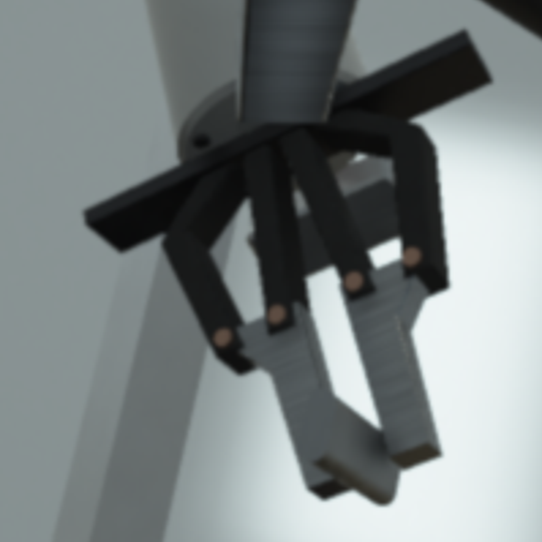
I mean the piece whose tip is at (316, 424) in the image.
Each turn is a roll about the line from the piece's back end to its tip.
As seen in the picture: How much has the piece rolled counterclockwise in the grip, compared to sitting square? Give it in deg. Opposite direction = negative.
-29
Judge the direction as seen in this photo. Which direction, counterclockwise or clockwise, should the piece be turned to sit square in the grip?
Counterclockwise
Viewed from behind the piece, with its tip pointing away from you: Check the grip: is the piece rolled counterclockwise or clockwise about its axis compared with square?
Counterclockwise
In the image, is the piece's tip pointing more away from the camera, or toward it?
Toward
